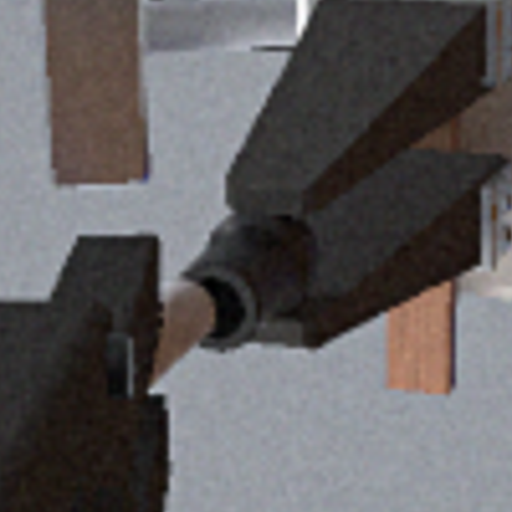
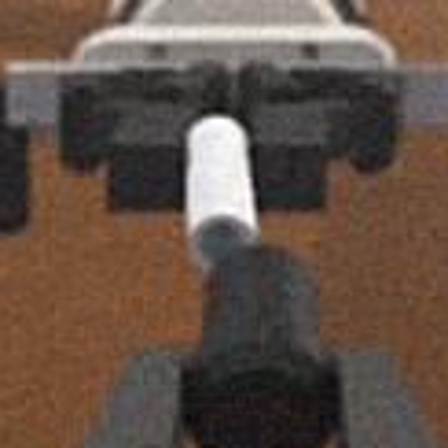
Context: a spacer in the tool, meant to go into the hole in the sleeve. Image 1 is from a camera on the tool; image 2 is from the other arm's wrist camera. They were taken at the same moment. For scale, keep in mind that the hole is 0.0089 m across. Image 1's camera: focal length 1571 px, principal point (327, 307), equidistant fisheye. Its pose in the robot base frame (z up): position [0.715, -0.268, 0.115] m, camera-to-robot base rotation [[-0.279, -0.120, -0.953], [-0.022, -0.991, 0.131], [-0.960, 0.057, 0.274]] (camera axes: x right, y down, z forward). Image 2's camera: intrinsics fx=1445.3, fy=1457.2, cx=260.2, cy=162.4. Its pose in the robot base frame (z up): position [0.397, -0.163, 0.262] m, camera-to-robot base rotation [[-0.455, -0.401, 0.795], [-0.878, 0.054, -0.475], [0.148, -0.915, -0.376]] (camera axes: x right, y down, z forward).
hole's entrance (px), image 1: (213, 308)
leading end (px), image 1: (183, 311)
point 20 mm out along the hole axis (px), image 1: (156, 365)
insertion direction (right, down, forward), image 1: [0.28, -0.35, 0.89]
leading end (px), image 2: (222, 244)
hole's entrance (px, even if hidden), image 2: (260, 292)
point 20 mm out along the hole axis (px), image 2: (260, 211)
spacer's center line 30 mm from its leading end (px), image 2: (216, 146)
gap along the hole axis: 14 mm
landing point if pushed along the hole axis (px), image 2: (219, 300)
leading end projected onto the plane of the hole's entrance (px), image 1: (220, 275)
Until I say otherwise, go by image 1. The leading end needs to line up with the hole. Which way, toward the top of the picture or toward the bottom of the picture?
down
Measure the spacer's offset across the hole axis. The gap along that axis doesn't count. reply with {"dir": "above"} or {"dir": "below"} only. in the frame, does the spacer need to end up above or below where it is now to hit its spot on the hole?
{"dir": "below"}
